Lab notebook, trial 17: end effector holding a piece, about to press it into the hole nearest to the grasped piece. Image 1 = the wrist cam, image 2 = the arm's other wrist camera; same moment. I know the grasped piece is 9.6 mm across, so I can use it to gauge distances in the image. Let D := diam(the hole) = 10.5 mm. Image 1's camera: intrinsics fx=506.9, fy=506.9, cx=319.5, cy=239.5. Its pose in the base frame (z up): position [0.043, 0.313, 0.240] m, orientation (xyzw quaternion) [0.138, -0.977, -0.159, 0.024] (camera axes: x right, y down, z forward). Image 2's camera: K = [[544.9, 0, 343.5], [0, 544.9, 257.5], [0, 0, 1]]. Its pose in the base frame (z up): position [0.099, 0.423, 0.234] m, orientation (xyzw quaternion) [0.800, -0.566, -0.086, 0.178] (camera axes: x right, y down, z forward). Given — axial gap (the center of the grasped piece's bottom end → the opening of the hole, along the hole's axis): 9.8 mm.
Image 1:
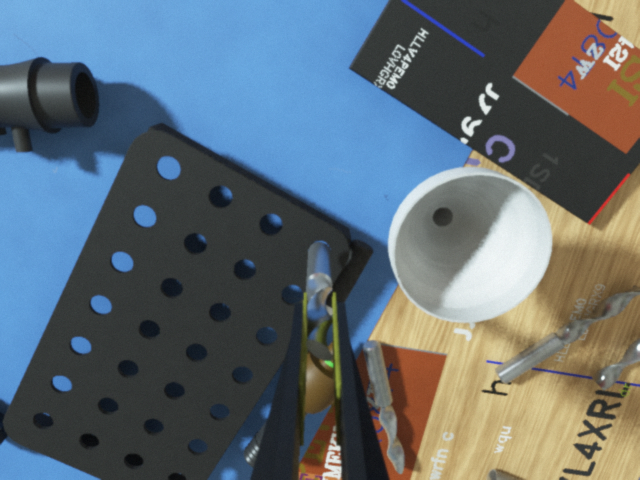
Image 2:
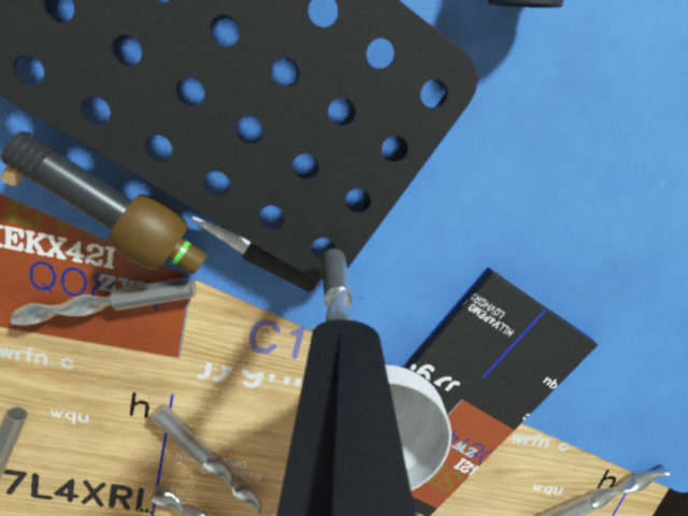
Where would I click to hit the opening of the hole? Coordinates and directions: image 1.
(319, 251)
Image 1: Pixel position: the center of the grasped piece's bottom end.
(319, 251)
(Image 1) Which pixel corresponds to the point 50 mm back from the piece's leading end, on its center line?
(319, 300)
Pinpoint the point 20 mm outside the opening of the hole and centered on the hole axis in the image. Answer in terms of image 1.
(319, 267)
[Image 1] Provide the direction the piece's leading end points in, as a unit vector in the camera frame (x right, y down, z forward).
[0.00, -0.32, 0.95]
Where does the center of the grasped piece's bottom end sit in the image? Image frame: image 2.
(333, 258)
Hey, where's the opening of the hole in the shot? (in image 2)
(323, 249)
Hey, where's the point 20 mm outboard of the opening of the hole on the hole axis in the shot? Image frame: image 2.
(325, 268)
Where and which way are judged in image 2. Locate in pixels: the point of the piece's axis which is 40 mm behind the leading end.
(338, 304)
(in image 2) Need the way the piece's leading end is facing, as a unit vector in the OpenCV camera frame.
[-0.06, -0.38, 0.92]
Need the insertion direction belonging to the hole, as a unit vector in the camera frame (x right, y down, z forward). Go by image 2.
[-0.06, -0.38, 0.92]
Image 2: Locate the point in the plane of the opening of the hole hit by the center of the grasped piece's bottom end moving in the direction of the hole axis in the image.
(332, 250)
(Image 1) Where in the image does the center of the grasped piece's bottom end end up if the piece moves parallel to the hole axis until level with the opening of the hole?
(319, 244)
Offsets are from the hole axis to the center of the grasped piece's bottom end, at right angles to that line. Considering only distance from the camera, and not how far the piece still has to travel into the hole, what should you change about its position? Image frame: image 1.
Move it farther from the camera
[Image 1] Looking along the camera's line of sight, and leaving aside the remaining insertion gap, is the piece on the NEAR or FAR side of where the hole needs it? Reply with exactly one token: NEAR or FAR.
NEAR
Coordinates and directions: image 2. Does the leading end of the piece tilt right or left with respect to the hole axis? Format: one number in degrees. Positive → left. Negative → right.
0
